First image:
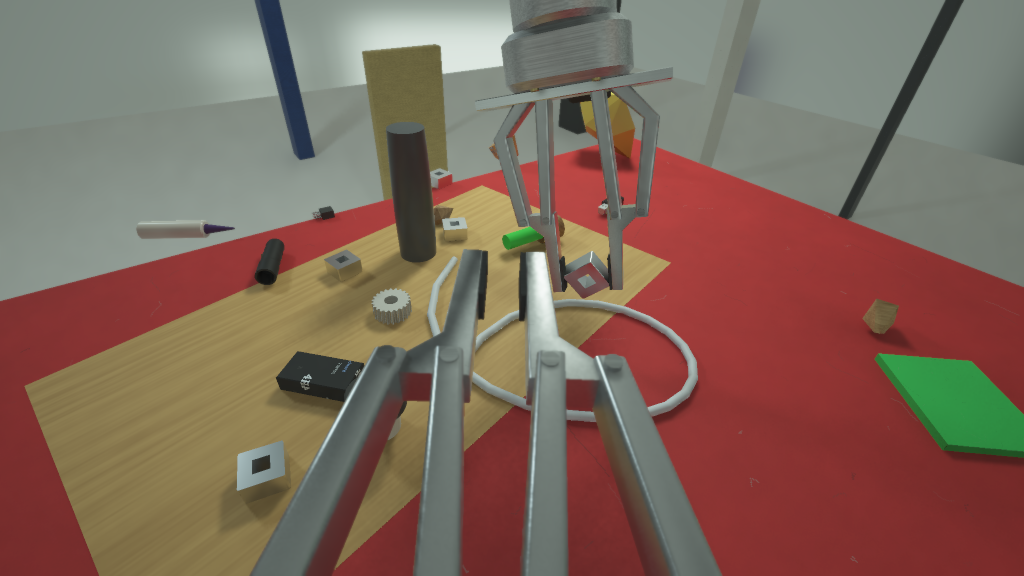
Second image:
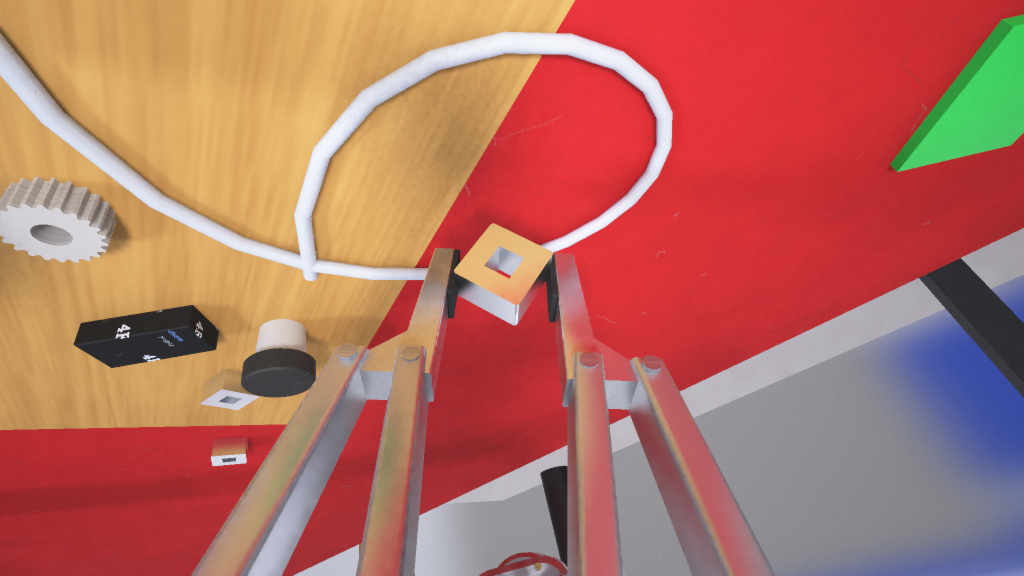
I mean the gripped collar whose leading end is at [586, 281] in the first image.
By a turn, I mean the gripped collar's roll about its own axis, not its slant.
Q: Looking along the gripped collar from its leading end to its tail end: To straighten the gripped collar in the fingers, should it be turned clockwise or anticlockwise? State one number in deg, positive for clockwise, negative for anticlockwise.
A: +29
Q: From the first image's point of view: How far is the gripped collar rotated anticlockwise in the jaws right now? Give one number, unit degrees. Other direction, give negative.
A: +29
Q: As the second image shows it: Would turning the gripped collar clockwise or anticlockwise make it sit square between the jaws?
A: anticlockwise
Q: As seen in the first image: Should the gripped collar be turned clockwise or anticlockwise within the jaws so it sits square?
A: clockwise
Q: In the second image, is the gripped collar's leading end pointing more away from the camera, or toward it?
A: away
